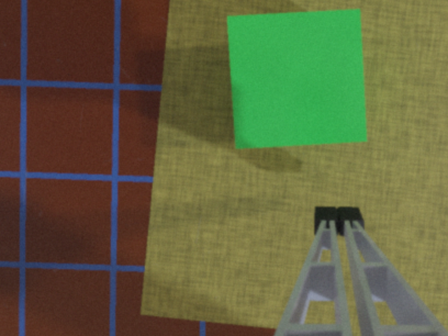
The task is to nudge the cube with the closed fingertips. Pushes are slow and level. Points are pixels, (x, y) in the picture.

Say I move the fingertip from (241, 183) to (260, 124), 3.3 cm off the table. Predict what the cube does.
It slides, and turns clockwise by about 5° (seen from above).
